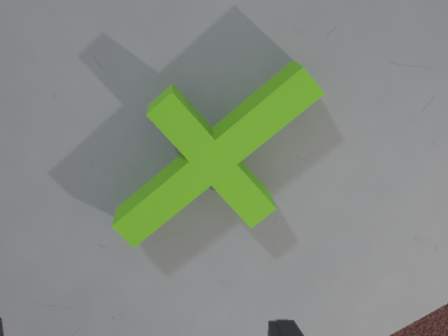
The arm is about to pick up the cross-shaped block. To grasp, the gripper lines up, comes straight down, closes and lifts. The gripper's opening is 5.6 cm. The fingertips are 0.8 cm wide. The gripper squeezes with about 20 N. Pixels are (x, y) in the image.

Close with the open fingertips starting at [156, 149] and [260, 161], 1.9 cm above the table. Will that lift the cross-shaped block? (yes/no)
yes
